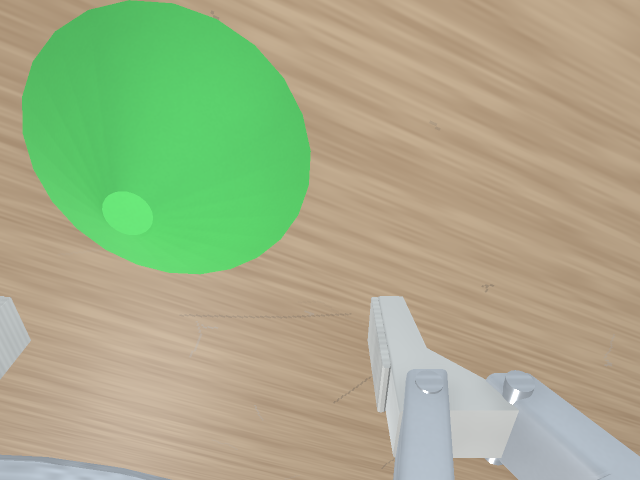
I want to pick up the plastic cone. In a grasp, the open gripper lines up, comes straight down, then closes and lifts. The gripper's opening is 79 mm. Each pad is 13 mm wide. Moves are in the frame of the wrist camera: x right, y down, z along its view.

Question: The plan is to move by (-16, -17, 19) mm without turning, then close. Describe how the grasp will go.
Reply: It slips out of the fingers as they lift.
